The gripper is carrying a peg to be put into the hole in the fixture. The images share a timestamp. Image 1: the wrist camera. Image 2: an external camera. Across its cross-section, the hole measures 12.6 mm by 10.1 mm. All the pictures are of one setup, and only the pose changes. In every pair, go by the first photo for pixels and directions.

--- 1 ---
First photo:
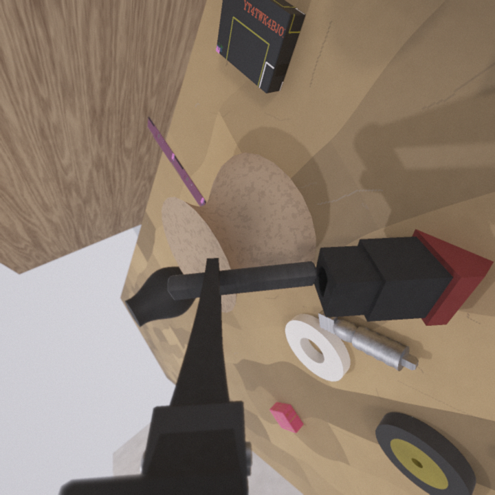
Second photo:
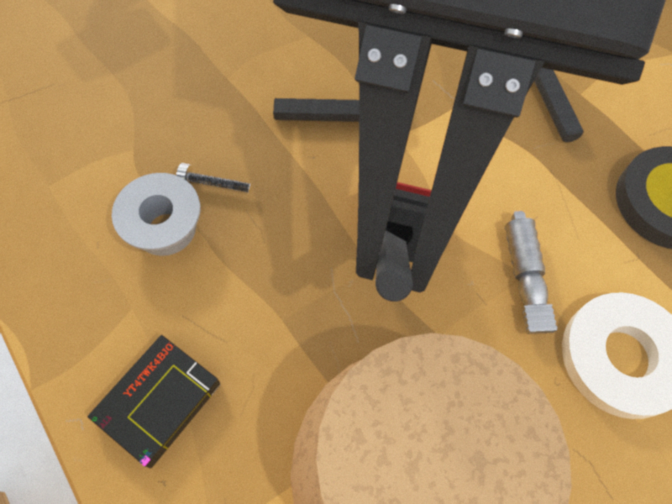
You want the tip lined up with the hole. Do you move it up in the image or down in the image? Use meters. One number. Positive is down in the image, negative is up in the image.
0.0037
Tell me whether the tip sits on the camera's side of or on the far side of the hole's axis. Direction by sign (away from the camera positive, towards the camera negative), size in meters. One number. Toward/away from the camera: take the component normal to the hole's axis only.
0.0016
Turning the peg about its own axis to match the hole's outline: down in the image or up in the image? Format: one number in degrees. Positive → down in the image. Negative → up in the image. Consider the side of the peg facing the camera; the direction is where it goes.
-16
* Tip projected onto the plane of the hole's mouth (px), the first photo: (320, 273)
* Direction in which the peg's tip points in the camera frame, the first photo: [0.99, -0.10, 0.01]
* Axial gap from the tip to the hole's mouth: 0.0028 m

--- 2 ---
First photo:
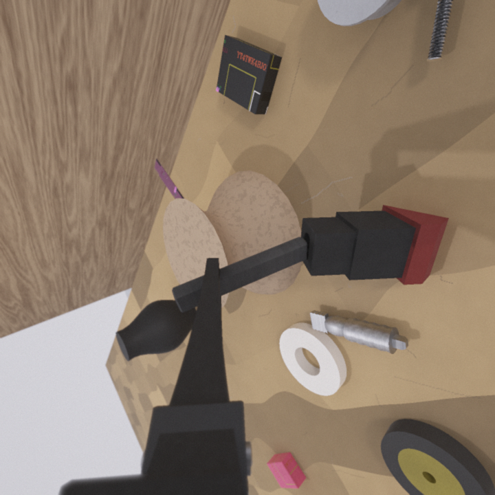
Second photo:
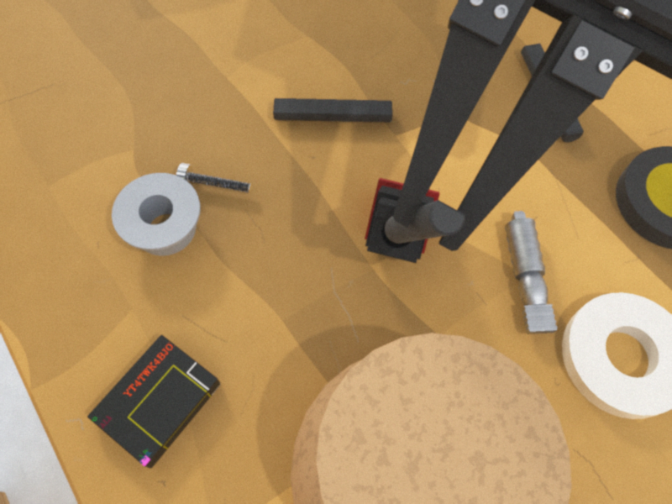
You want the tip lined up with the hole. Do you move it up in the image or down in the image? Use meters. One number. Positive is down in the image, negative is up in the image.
-0.0008
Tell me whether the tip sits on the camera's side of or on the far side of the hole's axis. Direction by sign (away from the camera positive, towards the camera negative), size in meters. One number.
-0.0018
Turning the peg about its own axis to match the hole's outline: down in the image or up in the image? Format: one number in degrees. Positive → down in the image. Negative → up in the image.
-15
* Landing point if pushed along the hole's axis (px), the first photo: (307, 247)
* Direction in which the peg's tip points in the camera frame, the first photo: [0.90, -0.36, 0.24]
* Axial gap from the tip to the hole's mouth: 0.0016 m

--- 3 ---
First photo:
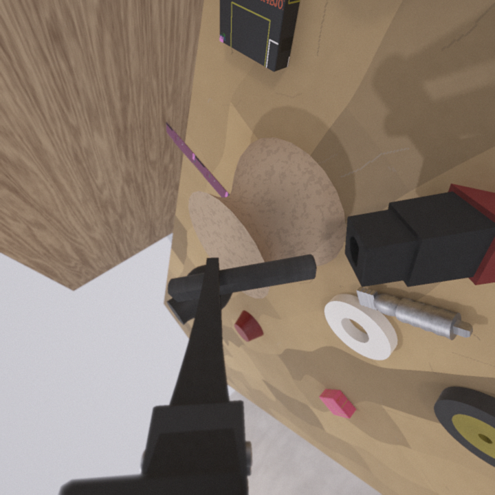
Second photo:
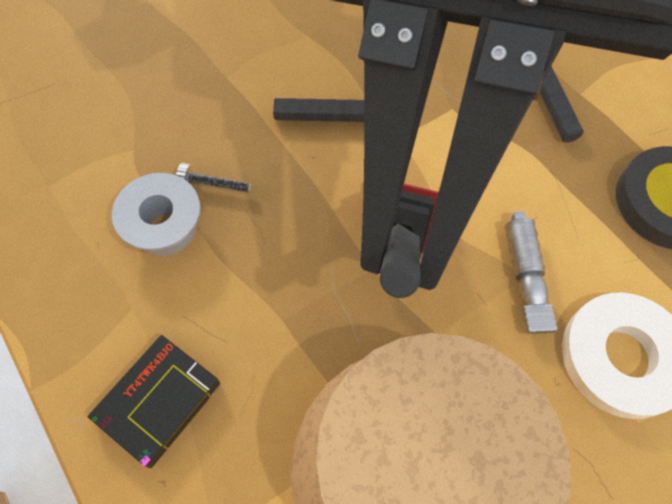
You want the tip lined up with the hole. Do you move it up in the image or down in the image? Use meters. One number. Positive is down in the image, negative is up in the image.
-0.0038
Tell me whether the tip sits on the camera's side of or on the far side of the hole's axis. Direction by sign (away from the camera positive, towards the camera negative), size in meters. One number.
0.0004
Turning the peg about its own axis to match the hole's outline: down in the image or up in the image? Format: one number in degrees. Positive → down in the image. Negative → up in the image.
-18
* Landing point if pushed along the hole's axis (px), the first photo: (355, 260)
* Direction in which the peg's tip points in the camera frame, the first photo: [0.98, -0.18, -0.08]
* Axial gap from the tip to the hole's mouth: 0.0170 m

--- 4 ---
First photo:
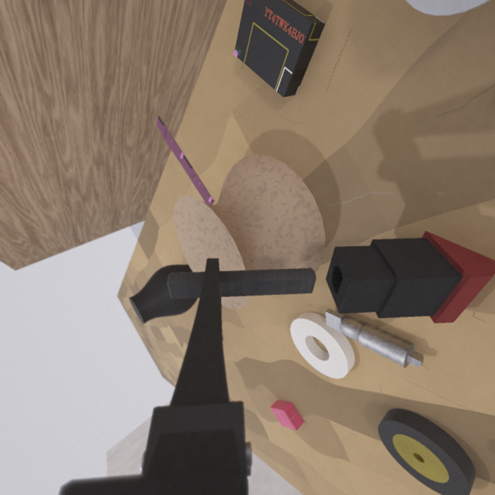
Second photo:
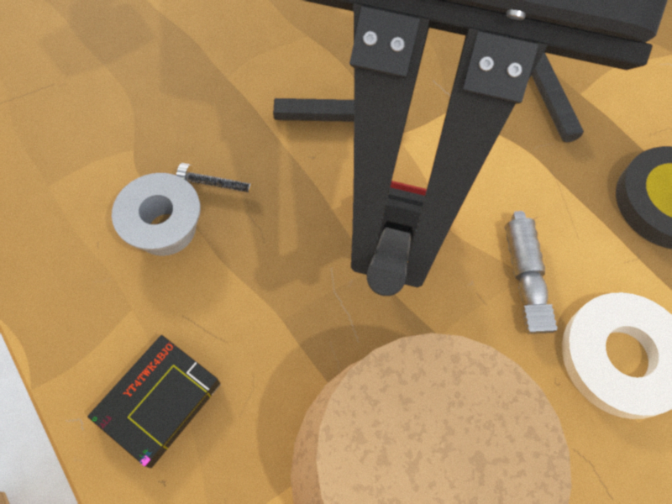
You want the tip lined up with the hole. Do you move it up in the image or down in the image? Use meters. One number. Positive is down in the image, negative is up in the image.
0.0000
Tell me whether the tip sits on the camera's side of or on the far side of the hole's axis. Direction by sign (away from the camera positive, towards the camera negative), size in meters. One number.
0.0000
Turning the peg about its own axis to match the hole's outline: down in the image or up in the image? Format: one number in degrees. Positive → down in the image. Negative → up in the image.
0
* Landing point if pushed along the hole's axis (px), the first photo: (336, 279)
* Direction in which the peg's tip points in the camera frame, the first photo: [1.00, -0.03, 0.06]
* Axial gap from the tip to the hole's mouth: 0.0107 m

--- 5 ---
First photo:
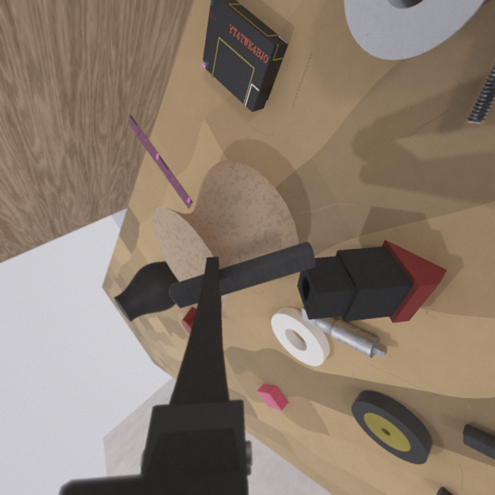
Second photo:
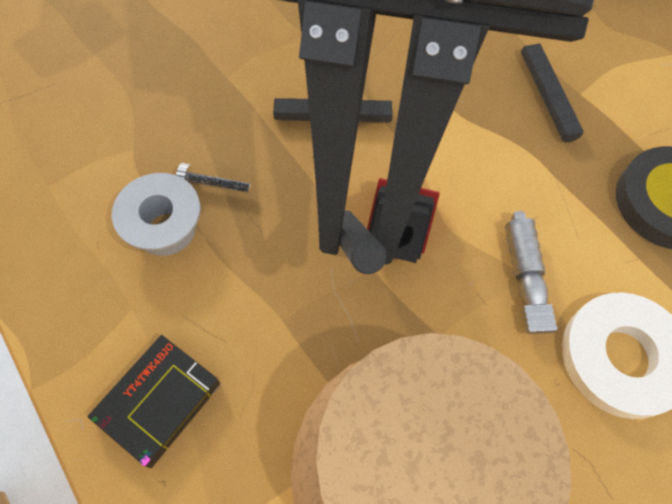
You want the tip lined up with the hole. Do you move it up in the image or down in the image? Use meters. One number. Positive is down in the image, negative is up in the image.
0.0155
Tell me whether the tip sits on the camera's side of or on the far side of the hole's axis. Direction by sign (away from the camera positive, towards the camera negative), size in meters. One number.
-0.0201
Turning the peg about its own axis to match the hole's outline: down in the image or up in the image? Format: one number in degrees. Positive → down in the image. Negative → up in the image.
4
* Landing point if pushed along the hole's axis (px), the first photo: (316, 253)
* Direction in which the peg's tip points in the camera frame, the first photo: [0.95, -0.30, -0.09]
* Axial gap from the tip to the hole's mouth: 0.0017 m
